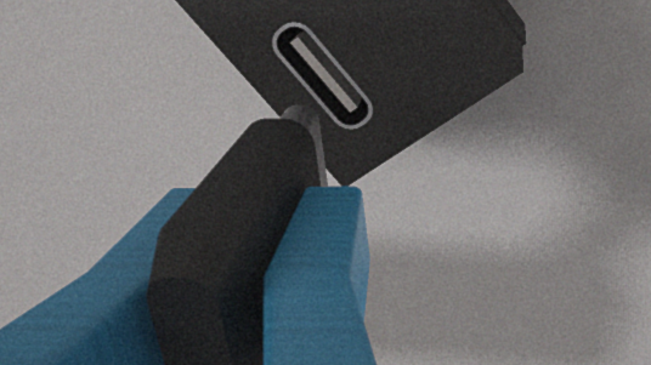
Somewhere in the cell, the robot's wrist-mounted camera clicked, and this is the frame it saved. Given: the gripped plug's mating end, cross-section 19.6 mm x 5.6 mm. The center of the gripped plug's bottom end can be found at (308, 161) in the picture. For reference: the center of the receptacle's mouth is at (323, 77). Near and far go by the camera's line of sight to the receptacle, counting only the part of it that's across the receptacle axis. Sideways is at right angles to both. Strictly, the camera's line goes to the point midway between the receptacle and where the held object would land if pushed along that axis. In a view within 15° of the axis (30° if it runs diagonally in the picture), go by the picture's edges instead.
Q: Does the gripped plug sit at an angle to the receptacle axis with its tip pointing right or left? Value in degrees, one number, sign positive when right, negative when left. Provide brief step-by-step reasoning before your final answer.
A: Tip at (308, 161)
30 mm back along its center line: (234, 280)
If it were straight, that would be at (240, 281)
The difference has a component of 5.2 px left
At about 8.45 px/mm, that's 5.2 / 8.45 = 0.6 mm
Its back end leans asin(0.6 / 30) = 1° that way, so its tip points right
=> 1

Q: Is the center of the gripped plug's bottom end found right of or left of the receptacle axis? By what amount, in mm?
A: Right, 5.0 mm

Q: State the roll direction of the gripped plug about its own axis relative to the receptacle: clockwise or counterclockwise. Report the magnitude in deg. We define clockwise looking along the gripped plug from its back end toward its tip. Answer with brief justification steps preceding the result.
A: Across its tip, its midline runs from (291, 160) to (325, 161)
Matched to the receptacle, that would run from (295, 169) to (321, 152)
So it's rolled about 34° clockwise
=> Clockwise, 34°

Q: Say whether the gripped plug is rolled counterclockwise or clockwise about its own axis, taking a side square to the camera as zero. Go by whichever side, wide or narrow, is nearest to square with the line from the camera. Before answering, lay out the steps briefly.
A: Across its tip, its midline runs from (291, 160) to (325, 161)
Square to the camera, that would run from (292, 152) to (323, 169)
So it's rolled about 35° counterclockwise
=> Counterclockwise

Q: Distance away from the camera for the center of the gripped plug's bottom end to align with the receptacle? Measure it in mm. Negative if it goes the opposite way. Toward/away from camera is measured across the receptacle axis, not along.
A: -7.8
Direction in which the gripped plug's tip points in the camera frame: [0.12, -0.39, 0.91]
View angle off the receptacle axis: 26°
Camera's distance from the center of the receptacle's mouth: 11.9 cm
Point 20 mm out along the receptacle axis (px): (288, 128)
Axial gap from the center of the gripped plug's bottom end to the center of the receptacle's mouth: 12.7 mm
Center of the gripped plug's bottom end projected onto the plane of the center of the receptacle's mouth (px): (327, 126)
